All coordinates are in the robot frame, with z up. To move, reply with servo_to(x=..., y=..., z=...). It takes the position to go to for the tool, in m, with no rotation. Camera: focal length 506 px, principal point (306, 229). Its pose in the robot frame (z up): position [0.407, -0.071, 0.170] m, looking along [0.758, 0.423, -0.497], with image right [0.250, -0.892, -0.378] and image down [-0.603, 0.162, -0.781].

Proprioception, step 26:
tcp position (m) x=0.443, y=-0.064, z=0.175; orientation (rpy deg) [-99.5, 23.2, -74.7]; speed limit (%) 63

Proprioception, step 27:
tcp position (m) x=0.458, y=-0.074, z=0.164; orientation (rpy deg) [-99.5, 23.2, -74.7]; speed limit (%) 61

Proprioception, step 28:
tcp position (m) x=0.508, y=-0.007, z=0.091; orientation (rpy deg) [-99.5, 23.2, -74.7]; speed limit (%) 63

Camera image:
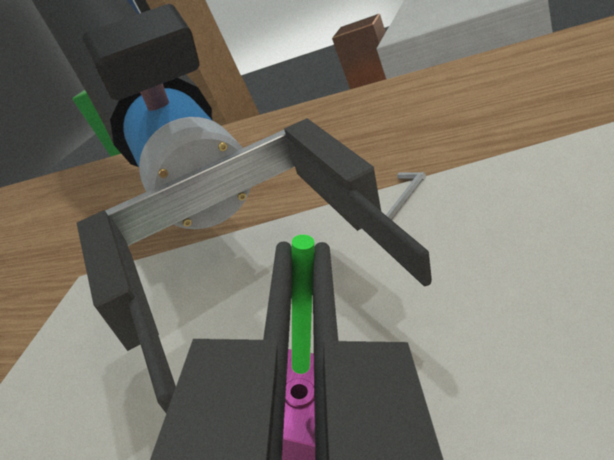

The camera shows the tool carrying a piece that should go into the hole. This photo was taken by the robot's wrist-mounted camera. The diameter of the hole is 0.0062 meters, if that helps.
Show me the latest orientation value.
[-99.5, 23.2, -74.7]
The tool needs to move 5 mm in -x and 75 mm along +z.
servo_to(x=0.503, y=-0.007, z=0.166)
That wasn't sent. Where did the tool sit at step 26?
x=0.443, y=-0.064, z=0.175
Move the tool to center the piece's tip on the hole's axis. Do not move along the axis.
servo_to(x=0.510, y=-0.006, z=0.091)
